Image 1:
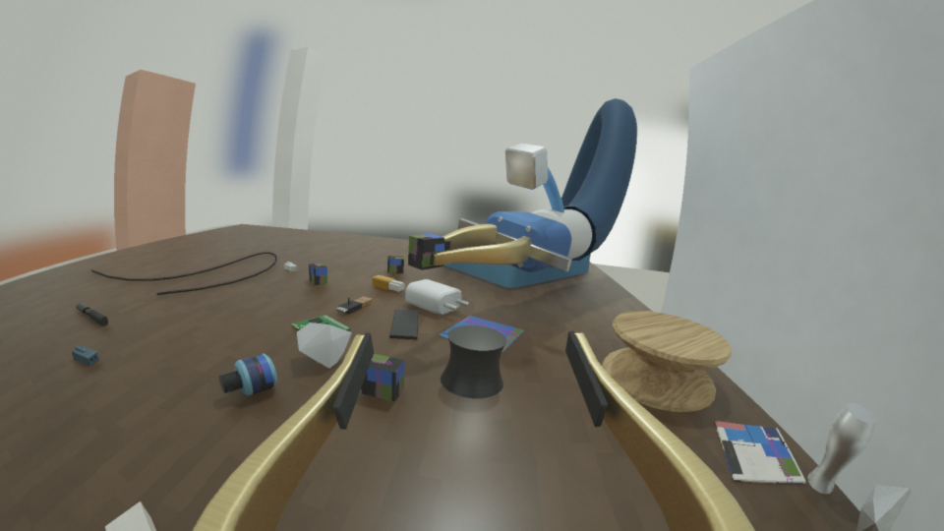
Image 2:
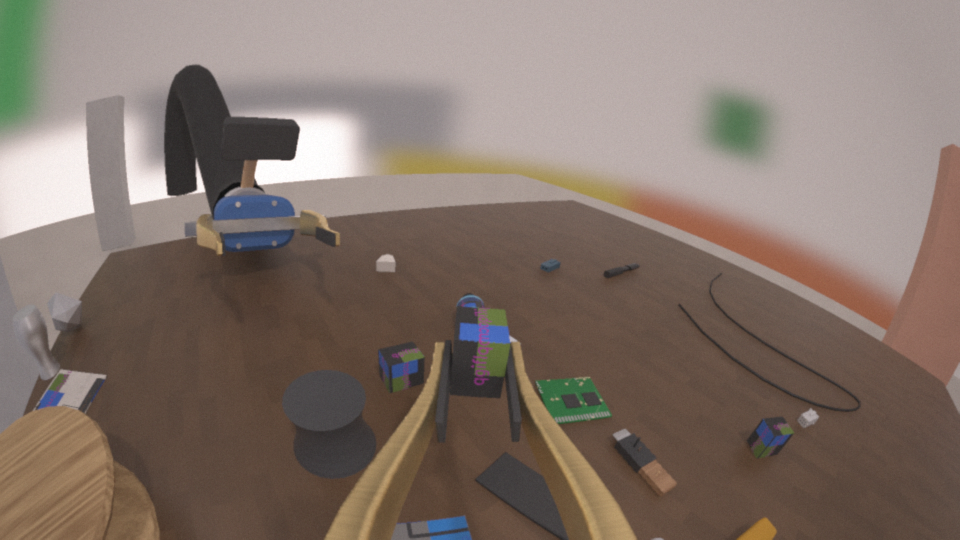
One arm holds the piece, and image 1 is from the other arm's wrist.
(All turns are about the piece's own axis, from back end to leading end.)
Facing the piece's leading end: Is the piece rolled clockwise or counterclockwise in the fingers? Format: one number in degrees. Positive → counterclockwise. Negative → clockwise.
5.9
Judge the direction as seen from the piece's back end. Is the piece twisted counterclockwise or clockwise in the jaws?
clockwise
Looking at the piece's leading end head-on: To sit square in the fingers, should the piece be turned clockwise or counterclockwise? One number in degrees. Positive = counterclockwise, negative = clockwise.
-5.9
